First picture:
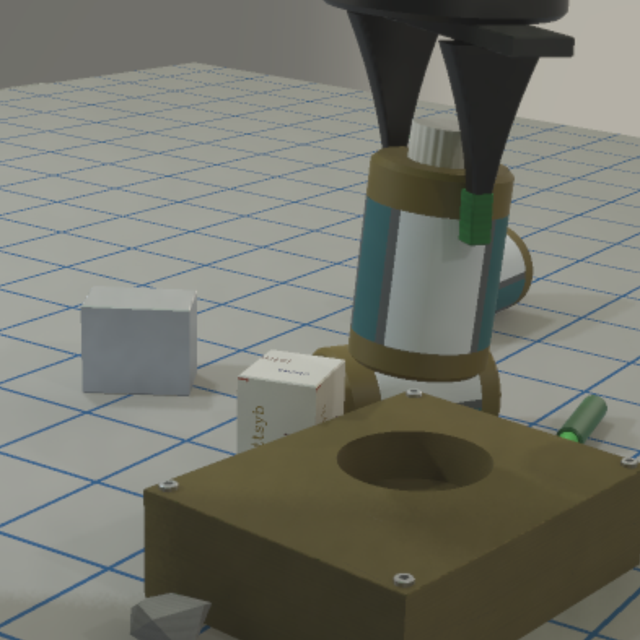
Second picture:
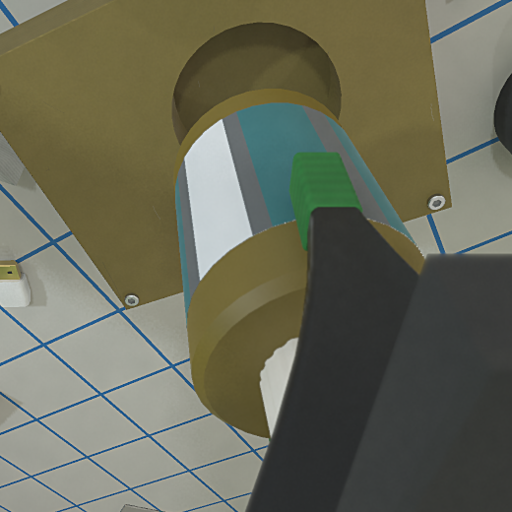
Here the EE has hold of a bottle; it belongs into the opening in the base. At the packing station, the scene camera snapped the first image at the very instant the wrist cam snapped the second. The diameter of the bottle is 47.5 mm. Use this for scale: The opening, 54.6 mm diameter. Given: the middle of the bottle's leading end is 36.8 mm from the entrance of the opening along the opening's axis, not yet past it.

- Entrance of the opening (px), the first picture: [415, 459]
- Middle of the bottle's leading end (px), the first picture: [417, 361]
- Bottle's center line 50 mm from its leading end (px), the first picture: [436, 218]
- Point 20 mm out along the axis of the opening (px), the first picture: [418, 406]
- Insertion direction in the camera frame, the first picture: [-0.08, 0.94, 0.32]
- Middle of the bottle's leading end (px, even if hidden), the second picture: [260, 171]
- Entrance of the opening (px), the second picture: [255, 112]
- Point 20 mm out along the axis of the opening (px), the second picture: [261, 141]
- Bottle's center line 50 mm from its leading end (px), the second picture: [301, 297]
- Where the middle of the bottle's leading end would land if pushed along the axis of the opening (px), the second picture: [250, 114]
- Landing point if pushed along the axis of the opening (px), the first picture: [412, 461]
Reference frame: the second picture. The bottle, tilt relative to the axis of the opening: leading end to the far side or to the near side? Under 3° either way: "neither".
neither
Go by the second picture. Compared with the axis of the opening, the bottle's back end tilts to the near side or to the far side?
Far side
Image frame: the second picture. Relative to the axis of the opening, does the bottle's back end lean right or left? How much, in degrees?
Right, 4°
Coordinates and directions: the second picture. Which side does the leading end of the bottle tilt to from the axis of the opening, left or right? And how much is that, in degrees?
Left, 4°
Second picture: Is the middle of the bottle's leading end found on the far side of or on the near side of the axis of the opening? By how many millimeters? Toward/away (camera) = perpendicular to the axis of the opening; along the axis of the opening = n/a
Far side, 0.3 mm
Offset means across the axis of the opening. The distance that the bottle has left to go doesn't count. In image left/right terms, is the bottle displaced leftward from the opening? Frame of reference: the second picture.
Yes
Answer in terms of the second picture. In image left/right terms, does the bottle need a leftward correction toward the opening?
No
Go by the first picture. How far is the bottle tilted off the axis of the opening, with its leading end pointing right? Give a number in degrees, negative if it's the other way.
-4
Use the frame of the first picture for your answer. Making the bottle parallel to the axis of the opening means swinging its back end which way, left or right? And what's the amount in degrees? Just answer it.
Left, 4°
